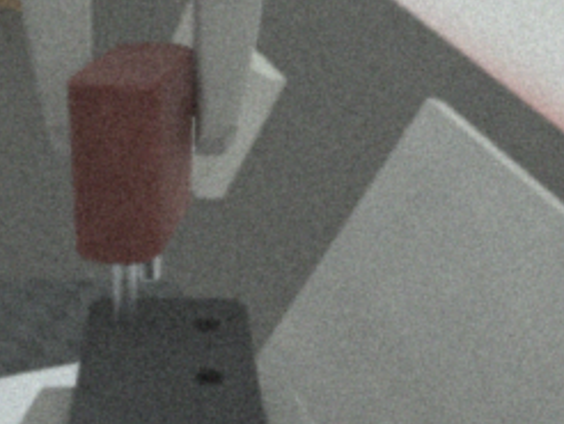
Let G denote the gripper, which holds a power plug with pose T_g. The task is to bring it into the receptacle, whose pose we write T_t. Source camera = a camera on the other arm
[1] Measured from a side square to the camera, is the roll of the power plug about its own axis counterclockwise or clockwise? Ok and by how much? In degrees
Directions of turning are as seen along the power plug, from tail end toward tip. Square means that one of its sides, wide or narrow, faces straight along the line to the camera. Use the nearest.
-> 15 deg clockwise
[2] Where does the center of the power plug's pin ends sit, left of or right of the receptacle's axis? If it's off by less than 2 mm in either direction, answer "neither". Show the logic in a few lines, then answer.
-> Tip at (137, 297), receptacle at (206, 348)
Gap along the axis ≈ 0.5 mm
Pushed straight in, it lands at (137, 300)
Its miss has a component of 68.9 px left
Scale that way ≈ 5.17 px/mm
Offset = 68.9 / 5.17 = 13.3 mm
=> left
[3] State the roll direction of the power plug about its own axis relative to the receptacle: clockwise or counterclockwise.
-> clockwise
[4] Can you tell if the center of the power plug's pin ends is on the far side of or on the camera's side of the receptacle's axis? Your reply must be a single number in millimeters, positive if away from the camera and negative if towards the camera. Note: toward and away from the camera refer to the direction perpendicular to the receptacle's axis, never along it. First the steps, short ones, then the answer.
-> Tip at (137, 297), receptacle at (206, 348)
Gap along the axis ≈ 0.5 mm
Pushed straight in, it lands at (137, 300)
Its miss has a component of 47.9 px away from the camera
Scale that way ≈ 2.45 px/mm
Offset = 47.9 / 2.45 = 19.6 mm
=> 19.6
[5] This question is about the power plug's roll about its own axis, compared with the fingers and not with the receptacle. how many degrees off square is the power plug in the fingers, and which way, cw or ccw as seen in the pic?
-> 15° cw
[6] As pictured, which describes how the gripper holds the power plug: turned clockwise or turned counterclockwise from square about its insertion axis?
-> It's held turned clockwise from square.
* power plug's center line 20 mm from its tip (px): (136, 204)
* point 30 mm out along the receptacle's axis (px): (211, 192)
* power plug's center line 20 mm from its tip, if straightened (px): (136, 204)
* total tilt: 0 deg
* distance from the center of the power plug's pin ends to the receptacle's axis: 23.7 mm
